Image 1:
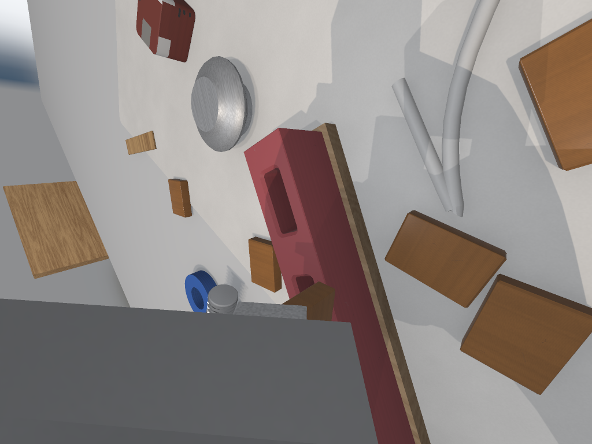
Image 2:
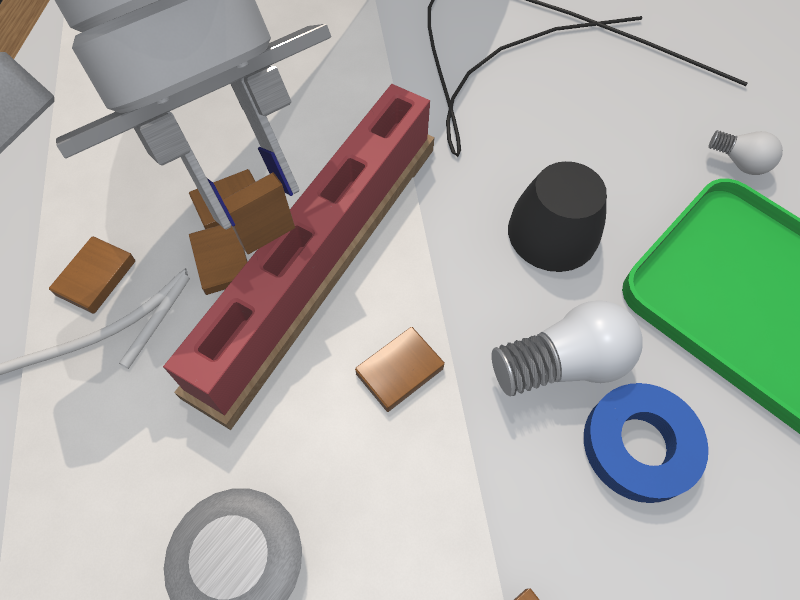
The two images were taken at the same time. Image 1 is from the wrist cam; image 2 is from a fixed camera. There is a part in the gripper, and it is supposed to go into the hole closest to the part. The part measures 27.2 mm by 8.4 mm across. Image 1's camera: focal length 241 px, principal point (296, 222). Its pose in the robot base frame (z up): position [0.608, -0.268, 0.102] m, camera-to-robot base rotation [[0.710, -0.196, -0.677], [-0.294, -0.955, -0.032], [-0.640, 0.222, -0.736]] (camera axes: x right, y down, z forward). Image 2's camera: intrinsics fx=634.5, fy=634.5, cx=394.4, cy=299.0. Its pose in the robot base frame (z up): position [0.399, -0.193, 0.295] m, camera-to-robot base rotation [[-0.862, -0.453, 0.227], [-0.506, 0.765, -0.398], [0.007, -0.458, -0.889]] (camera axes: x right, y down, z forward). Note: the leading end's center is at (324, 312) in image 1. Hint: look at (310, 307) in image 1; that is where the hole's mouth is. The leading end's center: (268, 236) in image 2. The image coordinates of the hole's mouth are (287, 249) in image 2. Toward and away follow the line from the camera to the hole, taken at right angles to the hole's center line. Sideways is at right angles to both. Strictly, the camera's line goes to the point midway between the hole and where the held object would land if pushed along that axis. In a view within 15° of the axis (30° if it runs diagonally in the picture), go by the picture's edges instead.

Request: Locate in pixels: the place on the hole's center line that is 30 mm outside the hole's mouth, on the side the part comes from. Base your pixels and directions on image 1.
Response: (262, 346)
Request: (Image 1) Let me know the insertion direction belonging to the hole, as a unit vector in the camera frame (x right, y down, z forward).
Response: [0.64, -0.22, 0.74]
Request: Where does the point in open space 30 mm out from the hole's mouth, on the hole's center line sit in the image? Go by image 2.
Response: (278, 214)
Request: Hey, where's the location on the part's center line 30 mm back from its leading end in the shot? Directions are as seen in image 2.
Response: (255, 202)
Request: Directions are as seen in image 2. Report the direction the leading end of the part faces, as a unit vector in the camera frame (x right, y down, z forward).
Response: [0.02, 0.42, 0.91]
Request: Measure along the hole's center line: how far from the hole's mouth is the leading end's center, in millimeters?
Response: 3.7 mm
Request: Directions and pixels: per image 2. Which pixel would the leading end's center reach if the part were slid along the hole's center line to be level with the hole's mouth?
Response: (269, 240)
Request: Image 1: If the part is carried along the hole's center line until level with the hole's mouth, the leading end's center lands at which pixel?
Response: (329, 308)
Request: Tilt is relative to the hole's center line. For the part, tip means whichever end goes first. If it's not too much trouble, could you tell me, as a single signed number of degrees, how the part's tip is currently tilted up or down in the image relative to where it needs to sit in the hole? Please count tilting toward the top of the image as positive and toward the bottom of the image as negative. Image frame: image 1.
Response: -2.2°
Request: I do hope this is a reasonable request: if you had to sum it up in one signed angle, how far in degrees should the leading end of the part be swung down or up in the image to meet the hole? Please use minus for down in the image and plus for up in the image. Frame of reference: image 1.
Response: +2.2°
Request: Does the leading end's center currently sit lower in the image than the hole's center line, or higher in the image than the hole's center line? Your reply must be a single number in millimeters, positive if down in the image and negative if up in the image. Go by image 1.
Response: 5.2
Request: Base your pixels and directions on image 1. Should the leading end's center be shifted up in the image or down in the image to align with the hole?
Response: up
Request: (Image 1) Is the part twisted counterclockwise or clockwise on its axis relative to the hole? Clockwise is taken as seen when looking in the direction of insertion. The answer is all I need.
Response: clockwise
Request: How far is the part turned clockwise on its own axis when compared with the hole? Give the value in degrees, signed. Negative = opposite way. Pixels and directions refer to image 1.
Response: 25.4
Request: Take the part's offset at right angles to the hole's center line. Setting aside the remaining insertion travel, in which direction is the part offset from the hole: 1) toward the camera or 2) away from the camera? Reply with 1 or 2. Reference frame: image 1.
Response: 1
